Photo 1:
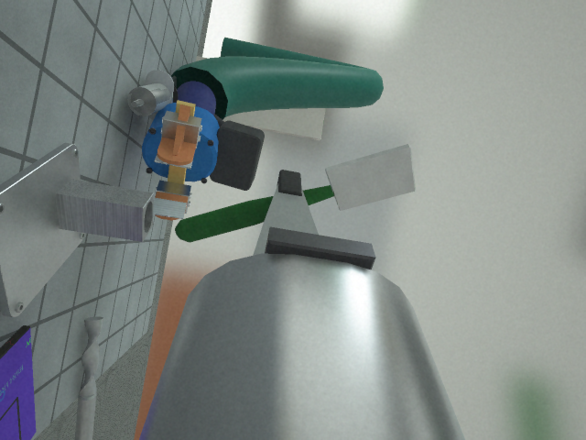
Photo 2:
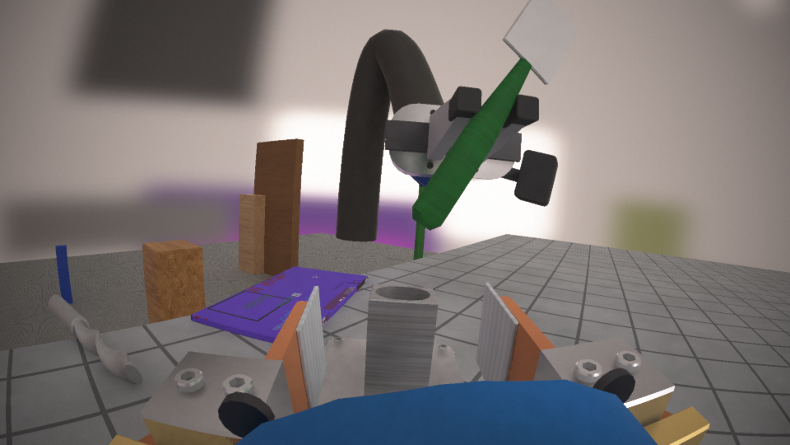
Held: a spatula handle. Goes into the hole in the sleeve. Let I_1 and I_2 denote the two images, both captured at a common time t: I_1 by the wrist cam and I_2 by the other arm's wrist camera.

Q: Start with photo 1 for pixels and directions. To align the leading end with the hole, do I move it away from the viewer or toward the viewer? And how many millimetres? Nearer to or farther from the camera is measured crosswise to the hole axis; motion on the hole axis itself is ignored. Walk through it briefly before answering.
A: Photo 1: leading end at (179, 232), hole at (148, 217)
Photo 2: leading end at (421, 224), hole at (403, 293)
Let g be the gap along the axis, d the offset away from photo 1's camera, and s the offset downward in photo 1
s ≈ 6.0 mm
In photo 1 it looks 16.9 mm out along the axis: 0.97 g + 0.25 d = 16.9
In photo 2 it looks 5.1 mm across the axis (right is positive): -0.52 d - 0.86 s = 5.1
Solving: g = 22.5 mm, d = -19.7 mm
=> 19.7 mm away

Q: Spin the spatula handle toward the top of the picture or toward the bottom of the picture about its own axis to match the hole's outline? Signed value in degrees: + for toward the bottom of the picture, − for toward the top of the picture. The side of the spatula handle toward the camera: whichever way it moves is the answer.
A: -20

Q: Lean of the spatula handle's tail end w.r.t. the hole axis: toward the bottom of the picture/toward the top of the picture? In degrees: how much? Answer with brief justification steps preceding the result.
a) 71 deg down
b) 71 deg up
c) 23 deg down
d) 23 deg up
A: Leading end at (179, 232)
50 mm back along its center line: (265, 209)
If it were straight, that would be at (270, 247)
The difference has a component of 35.9 px toward the top of the picture
At about 1.86 px/mm, that's 35.9 / 1.86 = 19.3 mm
Its tail end leans asin(19.3 / 50) = 23° that way, so its leading end points toward the bottom of the picture
=> d

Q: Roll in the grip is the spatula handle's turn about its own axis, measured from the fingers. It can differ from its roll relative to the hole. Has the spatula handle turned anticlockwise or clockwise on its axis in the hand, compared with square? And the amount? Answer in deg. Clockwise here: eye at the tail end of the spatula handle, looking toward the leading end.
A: 21 deg anticlockwise

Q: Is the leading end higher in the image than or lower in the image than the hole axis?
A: lower

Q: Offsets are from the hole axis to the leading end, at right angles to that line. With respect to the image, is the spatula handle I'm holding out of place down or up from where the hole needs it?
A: down

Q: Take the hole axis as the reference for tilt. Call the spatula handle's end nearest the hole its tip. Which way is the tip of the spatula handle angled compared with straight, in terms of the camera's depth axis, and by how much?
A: Away from the camera, 20°
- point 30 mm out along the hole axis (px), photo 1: (199, 225)
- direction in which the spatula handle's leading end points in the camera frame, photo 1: [-0.95, 0.25, 0.19]
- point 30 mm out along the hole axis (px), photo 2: (409, 207)
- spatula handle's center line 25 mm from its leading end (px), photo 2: (455, 173)
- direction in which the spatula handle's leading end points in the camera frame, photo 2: [-0.55, 0.83, 0.05]
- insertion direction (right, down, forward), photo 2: [-0.07, 0.99, 0.11]
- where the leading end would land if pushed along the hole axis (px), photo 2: (416, 279)
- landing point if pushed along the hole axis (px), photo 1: (136, 226)

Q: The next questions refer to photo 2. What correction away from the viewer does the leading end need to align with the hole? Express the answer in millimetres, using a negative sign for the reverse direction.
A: -20.2
